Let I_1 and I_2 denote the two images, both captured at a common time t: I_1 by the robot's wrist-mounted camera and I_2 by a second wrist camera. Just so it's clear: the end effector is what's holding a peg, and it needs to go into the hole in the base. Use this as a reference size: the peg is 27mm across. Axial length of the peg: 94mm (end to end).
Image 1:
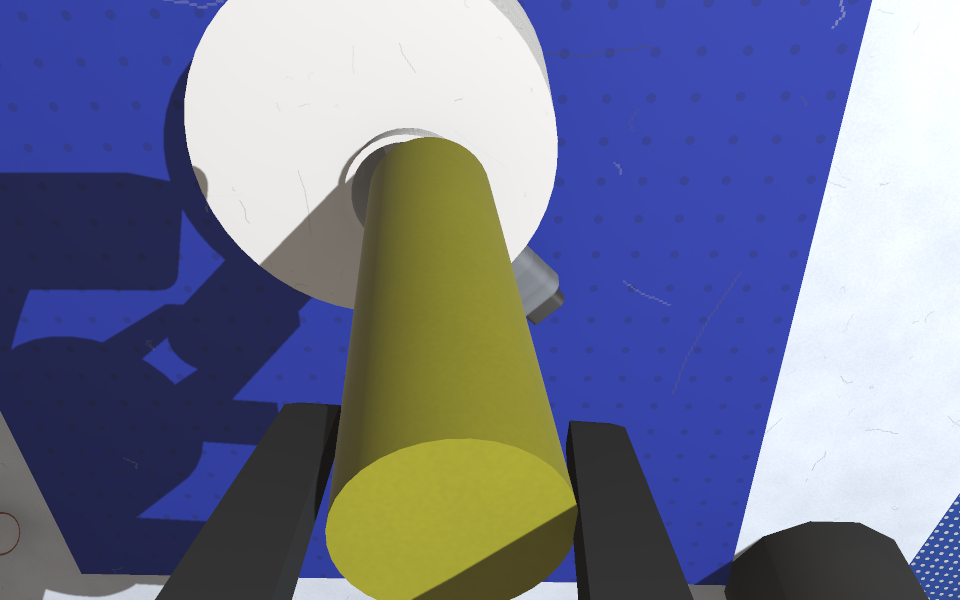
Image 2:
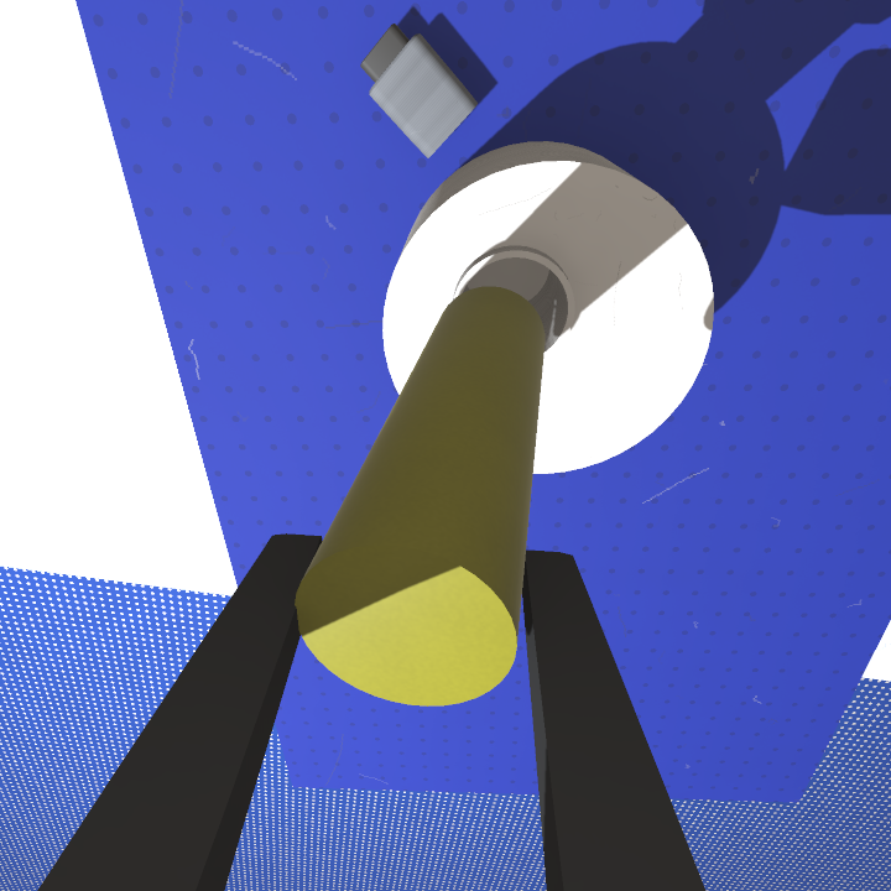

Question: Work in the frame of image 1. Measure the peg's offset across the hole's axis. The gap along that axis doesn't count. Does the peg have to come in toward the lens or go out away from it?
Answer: out
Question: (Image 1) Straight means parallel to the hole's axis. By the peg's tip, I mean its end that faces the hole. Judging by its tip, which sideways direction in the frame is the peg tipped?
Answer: Left
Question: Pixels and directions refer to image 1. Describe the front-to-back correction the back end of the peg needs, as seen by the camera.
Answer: Leaning away from the camera
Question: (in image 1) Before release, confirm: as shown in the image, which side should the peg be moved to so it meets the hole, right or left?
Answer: Left
